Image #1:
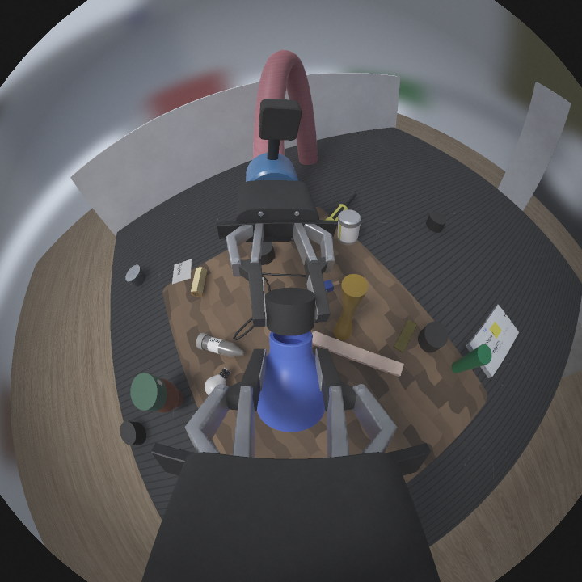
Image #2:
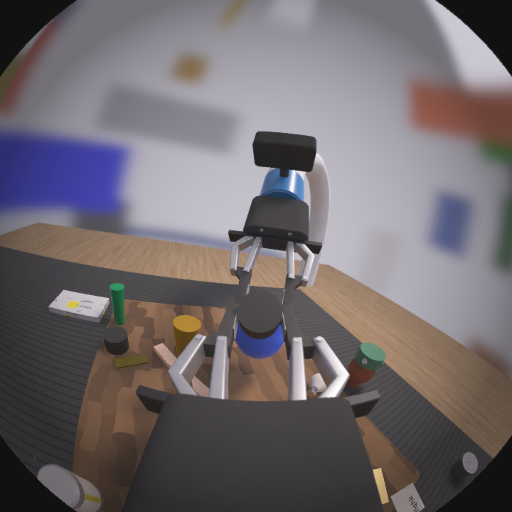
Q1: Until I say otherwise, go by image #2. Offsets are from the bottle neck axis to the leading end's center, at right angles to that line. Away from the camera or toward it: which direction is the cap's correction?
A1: Away from the camera.
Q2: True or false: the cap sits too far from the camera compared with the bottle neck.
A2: False
